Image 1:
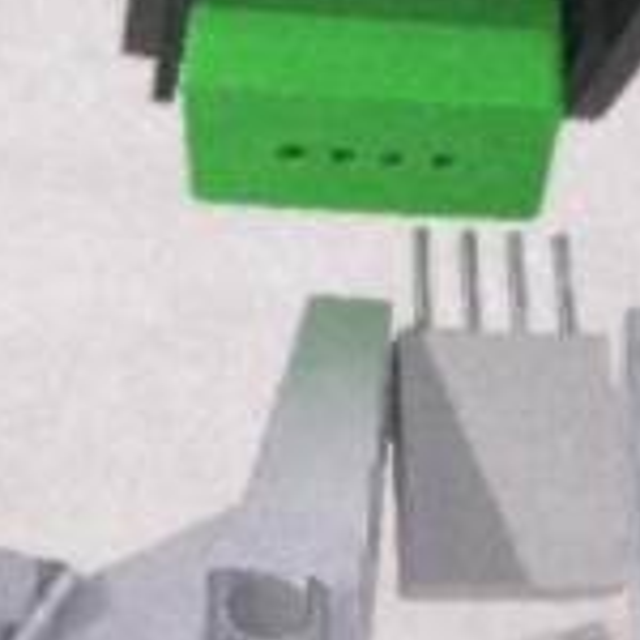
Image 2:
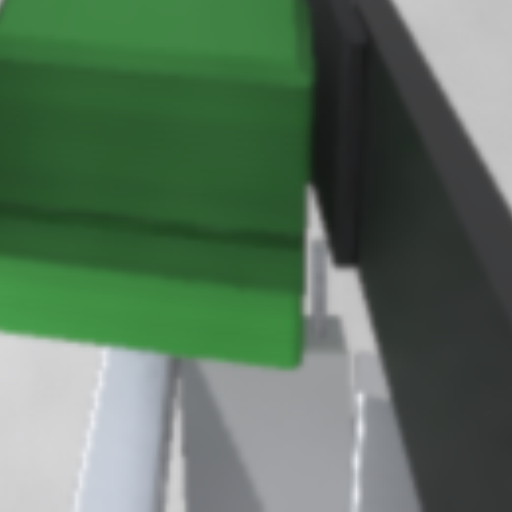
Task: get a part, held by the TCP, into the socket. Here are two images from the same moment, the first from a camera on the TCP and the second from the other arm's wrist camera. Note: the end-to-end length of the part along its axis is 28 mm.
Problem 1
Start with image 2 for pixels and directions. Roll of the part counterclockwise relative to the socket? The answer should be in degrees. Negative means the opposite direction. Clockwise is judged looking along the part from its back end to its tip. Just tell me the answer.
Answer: -7
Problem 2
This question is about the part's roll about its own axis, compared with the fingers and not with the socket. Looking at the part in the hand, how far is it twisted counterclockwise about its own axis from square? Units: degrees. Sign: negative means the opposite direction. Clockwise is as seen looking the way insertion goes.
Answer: -11
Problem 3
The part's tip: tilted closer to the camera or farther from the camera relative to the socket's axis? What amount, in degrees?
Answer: 4° closer
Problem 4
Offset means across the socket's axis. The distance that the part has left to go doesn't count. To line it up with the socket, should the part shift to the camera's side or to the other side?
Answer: the camera's side
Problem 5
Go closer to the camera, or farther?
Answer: Closer.
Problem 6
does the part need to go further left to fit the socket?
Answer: yes
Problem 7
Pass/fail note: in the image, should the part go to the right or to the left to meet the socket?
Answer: To the left
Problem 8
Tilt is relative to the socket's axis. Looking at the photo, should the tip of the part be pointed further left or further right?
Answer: It should be pointed further right.
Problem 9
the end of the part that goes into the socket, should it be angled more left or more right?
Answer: right
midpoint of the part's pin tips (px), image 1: [490, 233]
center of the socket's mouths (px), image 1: [368, 159]
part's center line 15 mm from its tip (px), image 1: [503, 421]
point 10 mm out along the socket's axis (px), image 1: [363, 282]
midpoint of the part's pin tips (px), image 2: [258, 244]
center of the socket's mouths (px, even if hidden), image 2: [143, 288]
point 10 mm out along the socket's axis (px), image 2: [141, 400]
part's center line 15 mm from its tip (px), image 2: [262, 393]
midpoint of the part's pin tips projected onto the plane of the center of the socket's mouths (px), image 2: [258, 238]
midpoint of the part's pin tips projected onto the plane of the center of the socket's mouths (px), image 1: [490, 227]
